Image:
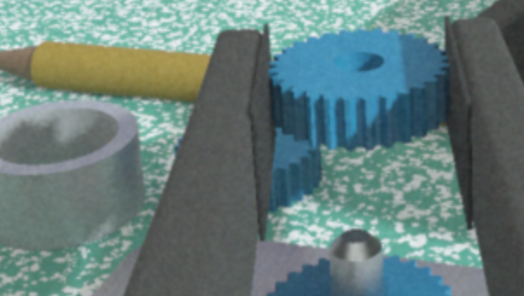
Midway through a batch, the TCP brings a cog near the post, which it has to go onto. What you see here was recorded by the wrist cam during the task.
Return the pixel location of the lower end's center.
(361, 109)
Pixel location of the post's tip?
(355, 235)
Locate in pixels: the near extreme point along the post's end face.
(355, 243)
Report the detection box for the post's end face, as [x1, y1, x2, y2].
[341, 228, 369, 243]
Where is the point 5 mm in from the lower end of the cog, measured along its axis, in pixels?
(359, 75)
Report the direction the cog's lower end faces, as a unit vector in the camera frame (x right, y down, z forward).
[0.03, 0.96, 0.29]
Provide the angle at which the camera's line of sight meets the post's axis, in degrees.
58.9
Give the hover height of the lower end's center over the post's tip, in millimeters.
8.1
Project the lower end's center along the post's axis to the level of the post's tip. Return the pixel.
(363, 162)
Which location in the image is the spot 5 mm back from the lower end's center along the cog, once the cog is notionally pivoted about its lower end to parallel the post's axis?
(359, 75)
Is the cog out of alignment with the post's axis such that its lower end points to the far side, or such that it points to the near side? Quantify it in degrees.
0.0 degrees
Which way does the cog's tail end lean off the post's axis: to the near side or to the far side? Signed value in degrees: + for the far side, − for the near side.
0.0
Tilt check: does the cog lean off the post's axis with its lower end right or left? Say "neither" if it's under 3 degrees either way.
neither
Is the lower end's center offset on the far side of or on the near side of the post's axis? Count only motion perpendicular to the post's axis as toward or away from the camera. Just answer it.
Far side
